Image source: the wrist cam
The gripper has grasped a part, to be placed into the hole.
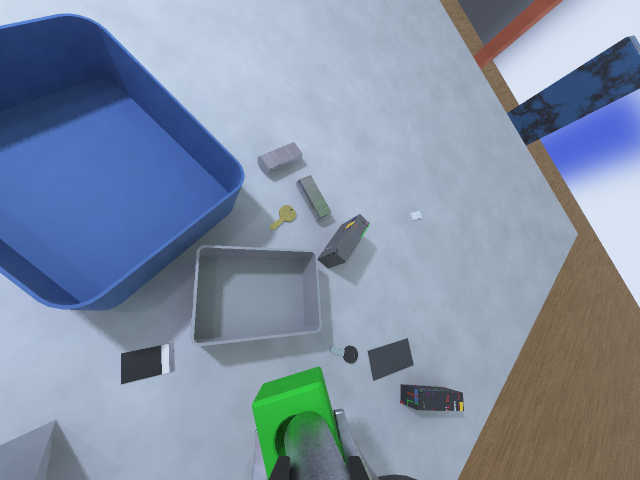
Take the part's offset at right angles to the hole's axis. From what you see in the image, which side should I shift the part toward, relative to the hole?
The left
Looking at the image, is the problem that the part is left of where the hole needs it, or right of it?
It's right of it.
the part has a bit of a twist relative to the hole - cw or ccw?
cw
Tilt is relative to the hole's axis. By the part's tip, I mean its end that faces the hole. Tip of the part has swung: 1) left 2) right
1
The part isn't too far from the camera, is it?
No, it isn't.
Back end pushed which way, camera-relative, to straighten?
Away from the camera.
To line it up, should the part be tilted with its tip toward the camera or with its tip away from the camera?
Tilt it 4° with its tip toward the camera.
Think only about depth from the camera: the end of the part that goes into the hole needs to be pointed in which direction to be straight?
Toward the camera
